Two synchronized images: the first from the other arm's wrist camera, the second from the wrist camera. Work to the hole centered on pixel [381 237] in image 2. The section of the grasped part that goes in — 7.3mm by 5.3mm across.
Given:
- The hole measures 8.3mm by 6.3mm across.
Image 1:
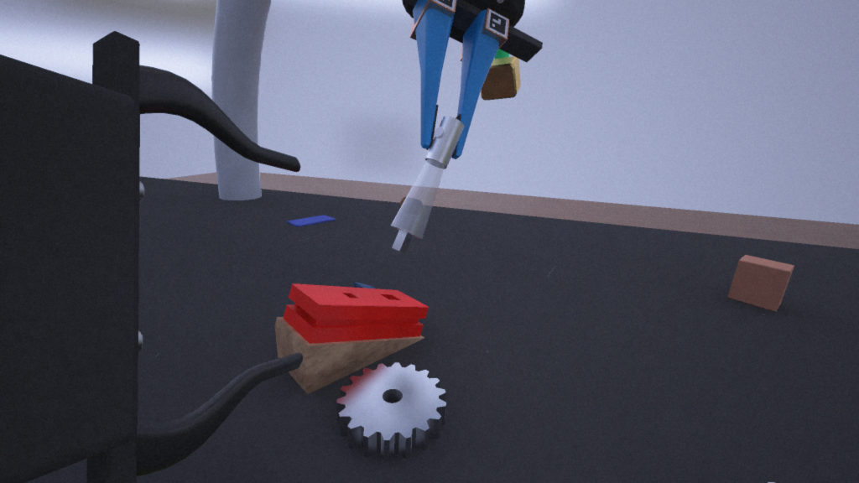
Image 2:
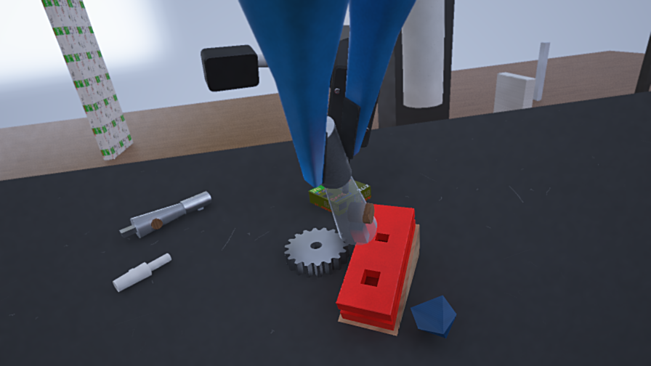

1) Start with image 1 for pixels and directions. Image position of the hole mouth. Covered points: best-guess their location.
(350, 295)
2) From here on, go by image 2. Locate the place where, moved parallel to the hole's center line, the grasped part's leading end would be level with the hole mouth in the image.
(369, 268)
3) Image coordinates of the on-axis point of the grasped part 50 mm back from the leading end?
(339, 186)
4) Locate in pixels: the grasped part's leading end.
(362, 238)
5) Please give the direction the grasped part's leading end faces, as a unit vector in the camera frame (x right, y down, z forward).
[0.28, 0.58, 0.77]
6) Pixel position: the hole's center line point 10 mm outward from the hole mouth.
(380, 227)
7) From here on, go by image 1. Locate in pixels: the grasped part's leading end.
(398, 250)
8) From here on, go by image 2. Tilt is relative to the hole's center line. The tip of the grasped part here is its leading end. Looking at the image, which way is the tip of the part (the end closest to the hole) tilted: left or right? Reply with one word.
right
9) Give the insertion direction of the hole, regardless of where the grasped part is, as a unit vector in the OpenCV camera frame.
[0.22, 0.71, 0.67]
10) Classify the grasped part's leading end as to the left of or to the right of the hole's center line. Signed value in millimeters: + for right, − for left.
-11.5
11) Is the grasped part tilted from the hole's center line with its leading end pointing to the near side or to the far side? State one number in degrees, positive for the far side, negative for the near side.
9
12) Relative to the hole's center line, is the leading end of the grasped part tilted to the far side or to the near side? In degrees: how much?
far side, 9 degrees
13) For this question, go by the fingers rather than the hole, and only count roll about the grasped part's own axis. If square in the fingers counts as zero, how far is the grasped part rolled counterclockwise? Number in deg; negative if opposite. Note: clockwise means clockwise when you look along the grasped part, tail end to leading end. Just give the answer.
27
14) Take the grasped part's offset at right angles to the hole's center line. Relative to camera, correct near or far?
Far
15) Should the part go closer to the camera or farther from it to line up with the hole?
Farther
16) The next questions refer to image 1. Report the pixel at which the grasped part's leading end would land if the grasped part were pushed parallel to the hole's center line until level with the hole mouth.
(385, 297)
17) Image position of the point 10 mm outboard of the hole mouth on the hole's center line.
(355, 278)
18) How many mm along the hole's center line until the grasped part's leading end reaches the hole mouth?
29.9 mm
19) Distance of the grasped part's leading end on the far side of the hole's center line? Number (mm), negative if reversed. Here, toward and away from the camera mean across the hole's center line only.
13.8
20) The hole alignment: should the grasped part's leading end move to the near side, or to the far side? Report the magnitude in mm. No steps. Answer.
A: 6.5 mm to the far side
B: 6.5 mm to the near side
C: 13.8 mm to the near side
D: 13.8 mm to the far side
C
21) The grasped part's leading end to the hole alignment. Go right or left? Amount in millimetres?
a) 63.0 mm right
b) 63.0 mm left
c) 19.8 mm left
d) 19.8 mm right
c
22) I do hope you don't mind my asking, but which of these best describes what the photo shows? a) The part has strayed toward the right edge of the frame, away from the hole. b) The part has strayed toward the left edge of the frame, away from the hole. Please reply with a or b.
a
